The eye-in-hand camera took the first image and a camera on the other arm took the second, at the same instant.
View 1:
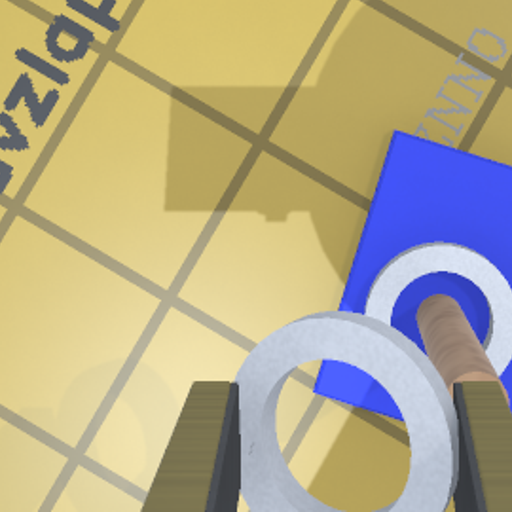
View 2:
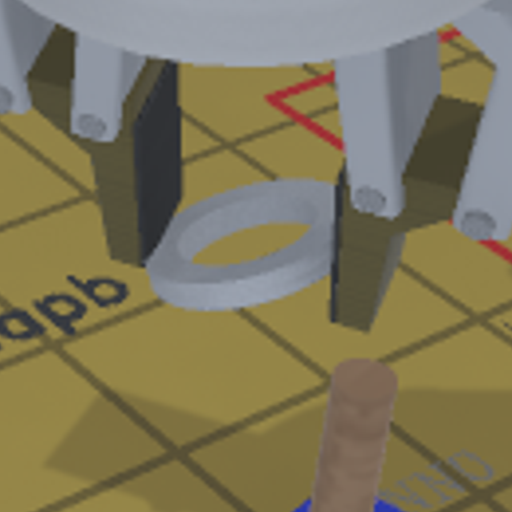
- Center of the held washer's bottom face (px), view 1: x=346, y=430
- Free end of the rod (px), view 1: x=476, y=404
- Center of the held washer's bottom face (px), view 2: x=254, y=256
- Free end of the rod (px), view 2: x=365, y=377
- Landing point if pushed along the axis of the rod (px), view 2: x=244, y=335
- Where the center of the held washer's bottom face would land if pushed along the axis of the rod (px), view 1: x=346, y=393
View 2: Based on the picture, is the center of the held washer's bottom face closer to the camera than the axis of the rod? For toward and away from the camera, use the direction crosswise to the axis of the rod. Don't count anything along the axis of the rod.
No
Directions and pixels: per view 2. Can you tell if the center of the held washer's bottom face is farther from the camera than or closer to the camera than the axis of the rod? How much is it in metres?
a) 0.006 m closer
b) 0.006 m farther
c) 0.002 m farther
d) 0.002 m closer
b
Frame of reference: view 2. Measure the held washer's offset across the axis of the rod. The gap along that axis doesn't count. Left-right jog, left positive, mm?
-20 mm
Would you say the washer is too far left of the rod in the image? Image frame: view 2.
Yes
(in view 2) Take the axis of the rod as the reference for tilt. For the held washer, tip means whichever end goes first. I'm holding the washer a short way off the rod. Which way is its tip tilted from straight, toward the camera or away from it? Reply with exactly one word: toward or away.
toward
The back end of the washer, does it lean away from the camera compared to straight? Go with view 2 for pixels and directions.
Yes
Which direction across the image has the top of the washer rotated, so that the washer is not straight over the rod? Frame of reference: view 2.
Left
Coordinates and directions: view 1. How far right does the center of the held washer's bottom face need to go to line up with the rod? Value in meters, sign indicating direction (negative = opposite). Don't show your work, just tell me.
0.020
